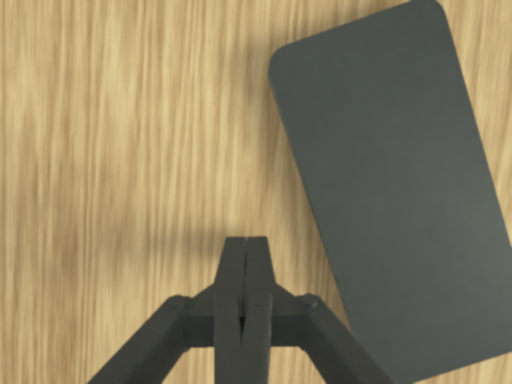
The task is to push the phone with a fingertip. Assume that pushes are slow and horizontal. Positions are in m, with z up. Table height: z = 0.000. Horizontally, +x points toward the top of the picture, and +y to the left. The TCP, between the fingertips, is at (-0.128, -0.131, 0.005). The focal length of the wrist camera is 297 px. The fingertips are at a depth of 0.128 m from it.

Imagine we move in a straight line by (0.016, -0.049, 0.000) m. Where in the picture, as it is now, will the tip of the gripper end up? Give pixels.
(362, 214)

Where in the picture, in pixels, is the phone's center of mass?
(400, 202)

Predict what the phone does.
It slides along with almost no turn.

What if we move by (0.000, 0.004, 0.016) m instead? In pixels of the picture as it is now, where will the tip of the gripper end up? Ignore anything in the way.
(234, 261)

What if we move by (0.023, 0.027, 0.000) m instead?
(182, 197)
